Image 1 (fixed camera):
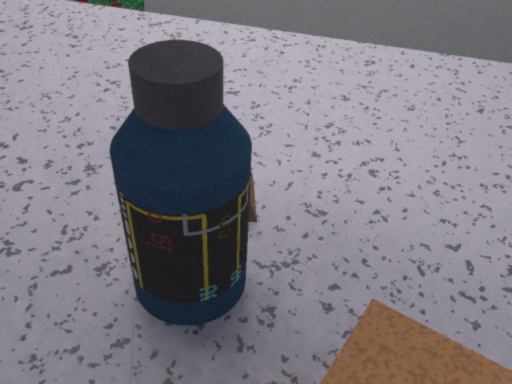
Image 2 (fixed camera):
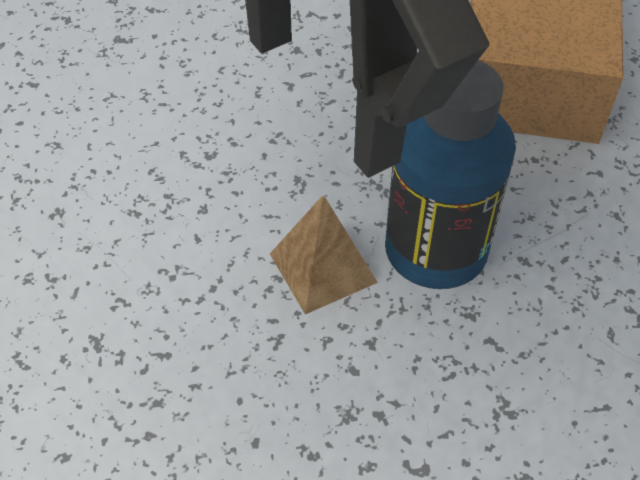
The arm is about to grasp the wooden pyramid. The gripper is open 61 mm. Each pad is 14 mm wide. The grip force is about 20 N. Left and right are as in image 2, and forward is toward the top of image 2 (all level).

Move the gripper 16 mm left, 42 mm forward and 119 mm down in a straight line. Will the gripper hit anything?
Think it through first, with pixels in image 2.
Path of the gripper's tip: (321, 97) to (287, 209)
Height above the table: 108 mm to -10 mm
After 75 mm, a finger hits the wooden pyramid at (338, 219).
Answer: Yes.
